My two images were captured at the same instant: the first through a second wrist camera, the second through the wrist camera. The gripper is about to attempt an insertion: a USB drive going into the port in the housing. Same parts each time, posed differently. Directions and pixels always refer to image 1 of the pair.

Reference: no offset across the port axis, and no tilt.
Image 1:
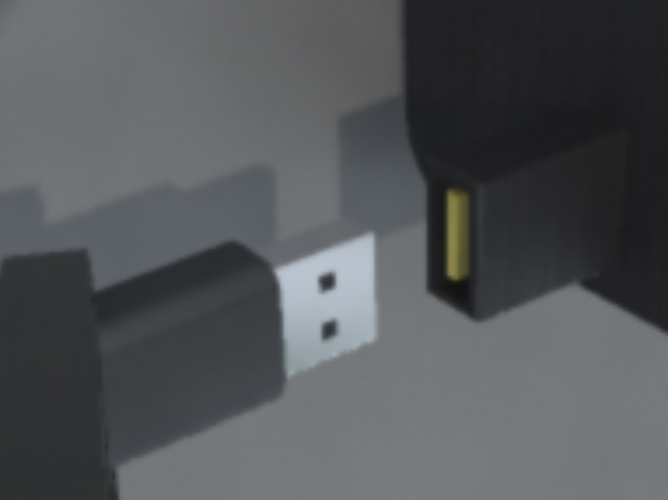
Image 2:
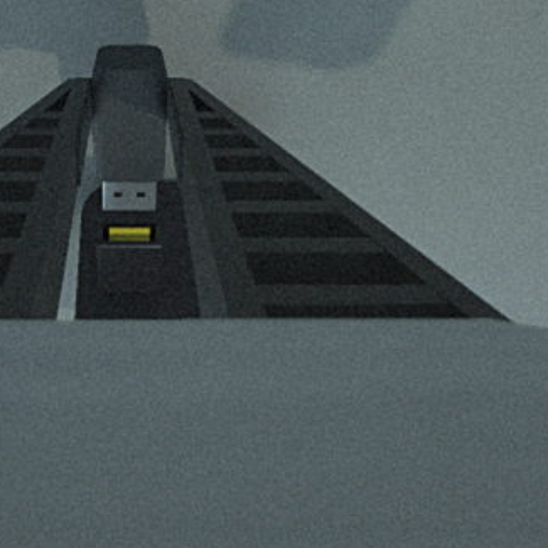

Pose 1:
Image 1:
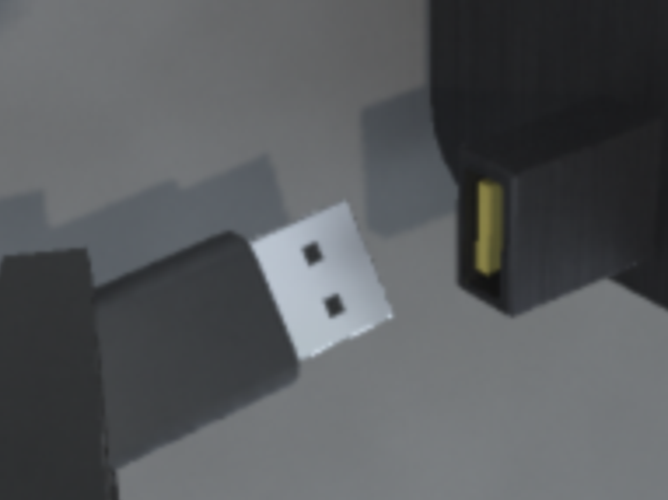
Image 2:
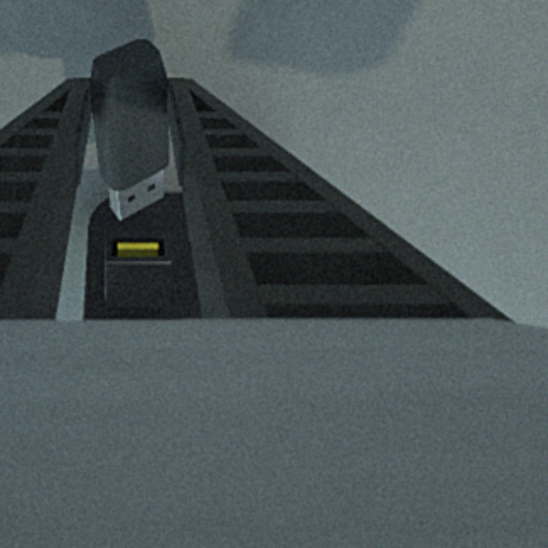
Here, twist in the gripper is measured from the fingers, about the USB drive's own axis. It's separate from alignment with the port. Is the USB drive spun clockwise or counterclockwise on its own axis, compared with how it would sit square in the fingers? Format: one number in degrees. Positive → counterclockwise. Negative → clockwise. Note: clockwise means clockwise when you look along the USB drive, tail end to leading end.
31.3
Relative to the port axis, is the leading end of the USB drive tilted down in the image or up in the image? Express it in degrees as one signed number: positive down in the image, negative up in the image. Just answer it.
-2.8
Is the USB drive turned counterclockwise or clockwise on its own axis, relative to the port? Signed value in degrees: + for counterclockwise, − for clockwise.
31.3
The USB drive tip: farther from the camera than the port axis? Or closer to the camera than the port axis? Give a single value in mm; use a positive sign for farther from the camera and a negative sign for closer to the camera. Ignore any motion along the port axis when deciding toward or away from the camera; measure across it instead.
3.2
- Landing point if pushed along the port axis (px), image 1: [456, 221]

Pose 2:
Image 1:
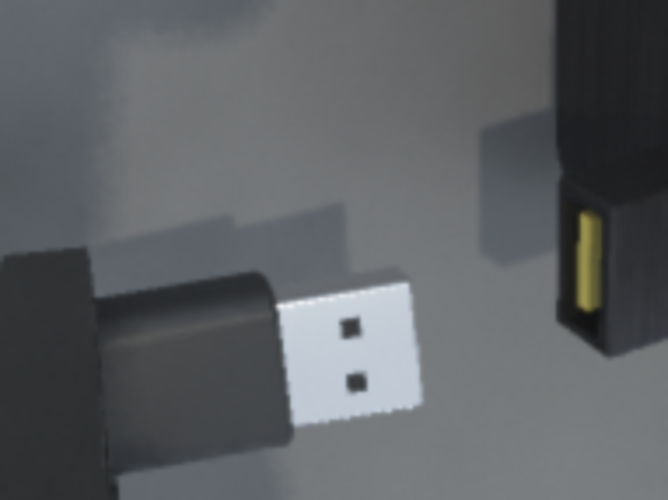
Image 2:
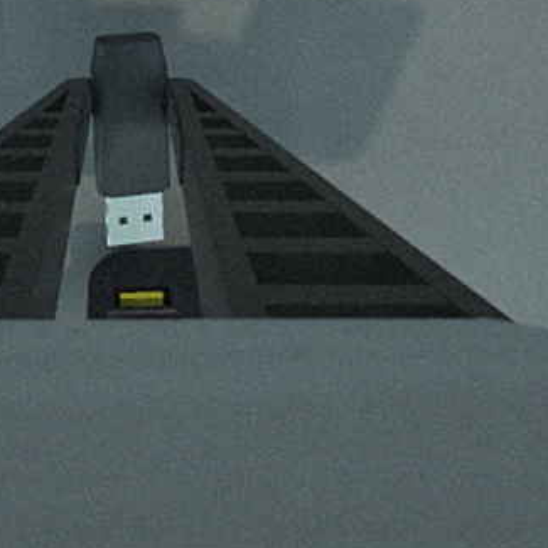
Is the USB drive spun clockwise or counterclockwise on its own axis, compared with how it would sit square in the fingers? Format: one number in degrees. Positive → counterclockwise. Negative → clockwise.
9.6
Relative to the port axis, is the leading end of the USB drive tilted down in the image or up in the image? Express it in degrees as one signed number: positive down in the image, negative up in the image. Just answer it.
8.5
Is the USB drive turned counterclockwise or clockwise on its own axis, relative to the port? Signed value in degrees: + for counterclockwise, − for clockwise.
8.6
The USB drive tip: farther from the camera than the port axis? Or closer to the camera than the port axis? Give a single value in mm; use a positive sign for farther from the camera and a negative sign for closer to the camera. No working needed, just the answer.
1.3
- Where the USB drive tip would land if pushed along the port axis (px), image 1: [578, 280]
